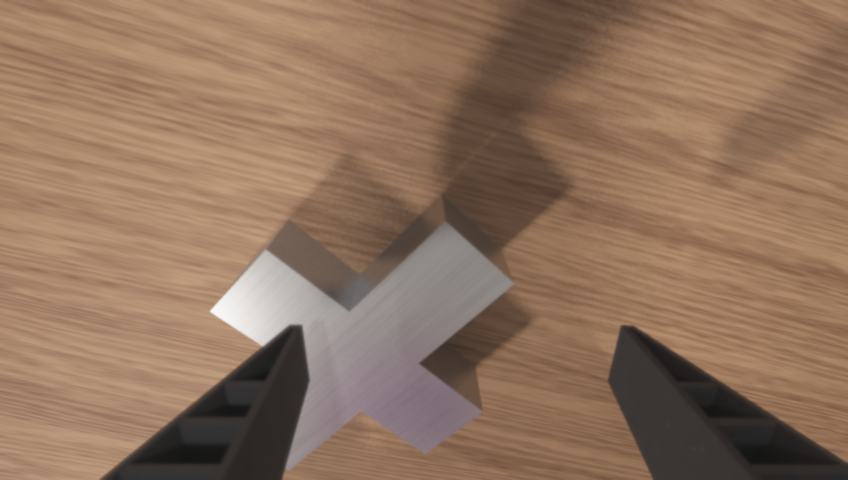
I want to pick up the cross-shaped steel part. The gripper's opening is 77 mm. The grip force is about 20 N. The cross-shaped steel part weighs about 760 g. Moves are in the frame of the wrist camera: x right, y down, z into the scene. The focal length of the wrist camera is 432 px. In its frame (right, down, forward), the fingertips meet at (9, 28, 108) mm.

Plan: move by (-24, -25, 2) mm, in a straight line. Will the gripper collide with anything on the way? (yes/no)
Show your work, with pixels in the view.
Path of the gripper's tip: (460, 353) to (363, 254)
Height above the table: 40 mm to 28 mm
Nothing is in the way.
Answer: no

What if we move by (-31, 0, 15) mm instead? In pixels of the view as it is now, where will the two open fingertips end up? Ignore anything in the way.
(210, 339) and (482, 340)

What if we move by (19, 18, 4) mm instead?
(384, 417) and (681, 417)
